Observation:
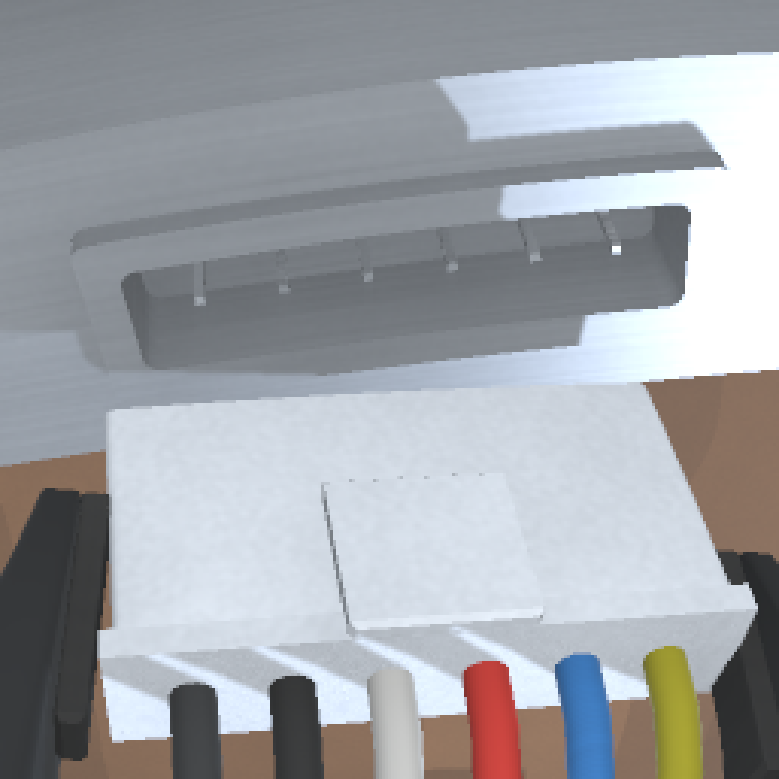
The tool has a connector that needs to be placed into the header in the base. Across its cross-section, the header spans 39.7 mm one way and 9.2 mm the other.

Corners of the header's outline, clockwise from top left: [117, 275], [692, 202], [683, 306], [147, 372]
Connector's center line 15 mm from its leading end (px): [419, 596]
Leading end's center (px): [381, 433]
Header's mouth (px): [413, 284]
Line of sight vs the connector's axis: 45°
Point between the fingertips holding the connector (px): [420, 540]
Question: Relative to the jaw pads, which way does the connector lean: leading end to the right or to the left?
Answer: Left
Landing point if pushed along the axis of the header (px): [373, 385]
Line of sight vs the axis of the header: 39°
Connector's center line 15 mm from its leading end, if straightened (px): [404, 598]
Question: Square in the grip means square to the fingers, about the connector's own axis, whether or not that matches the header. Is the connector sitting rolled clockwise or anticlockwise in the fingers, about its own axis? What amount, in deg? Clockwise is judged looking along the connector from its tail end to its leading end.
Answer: 6° anticlockwise
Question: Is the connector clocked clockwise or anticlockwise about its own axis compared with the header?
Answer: Clockwise
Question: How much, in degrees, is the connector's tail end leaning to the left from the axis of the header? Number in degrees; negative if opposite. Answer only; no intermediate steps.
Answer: -4
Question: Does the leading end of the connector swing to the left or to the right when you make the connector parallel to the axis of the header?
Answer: Right
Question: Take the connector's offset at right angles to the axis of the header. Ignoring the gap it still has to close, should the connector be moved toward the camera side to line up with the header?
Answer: Yes
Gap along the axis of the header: 5.1 mm
